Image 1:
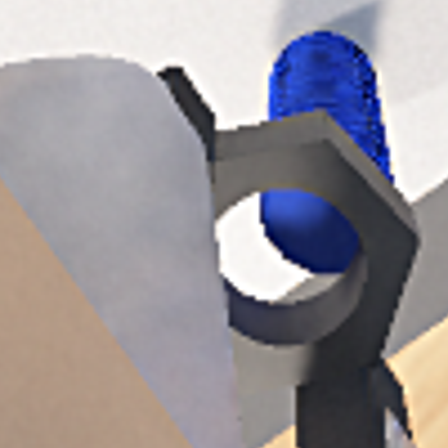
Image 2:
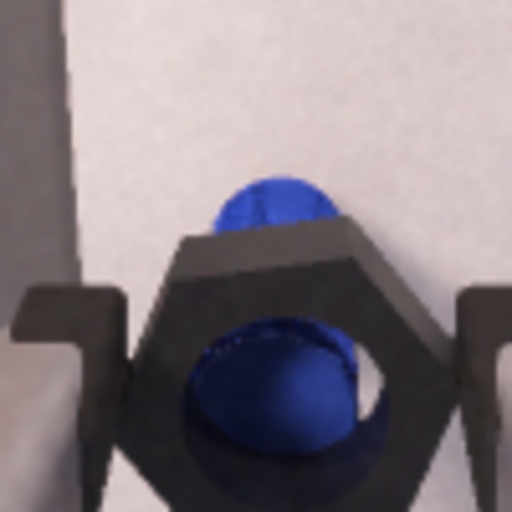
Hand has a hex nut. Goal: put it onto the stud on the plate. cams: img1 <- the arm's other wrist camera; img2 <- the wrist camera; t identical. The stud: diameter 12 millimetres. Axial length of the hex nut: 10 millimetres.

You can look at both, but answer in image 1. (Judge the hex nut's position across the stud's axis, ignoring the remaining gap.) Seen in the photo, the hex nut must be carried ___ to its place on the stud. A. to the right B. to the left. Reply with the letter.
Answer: A
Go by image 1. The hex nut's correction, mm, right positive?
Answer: 4 mm
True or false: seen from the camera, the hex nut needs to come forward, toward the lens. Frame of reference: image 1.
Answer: True
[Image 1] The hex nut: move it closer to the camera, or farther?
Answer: Closer
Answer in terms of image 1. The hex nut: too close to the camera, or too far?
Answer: Too far
